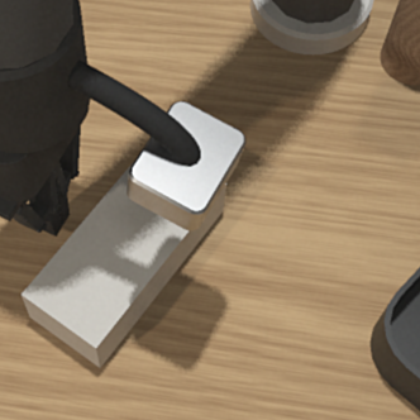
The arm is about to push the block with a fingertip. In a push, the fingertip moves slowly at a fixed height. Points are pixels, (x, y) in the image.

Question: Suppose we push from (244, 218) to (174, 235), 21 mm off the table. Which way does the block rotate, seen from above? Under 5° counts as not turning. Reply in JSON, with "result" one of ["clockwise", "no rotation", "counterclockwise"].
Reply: {"result": "counterclockwise"}
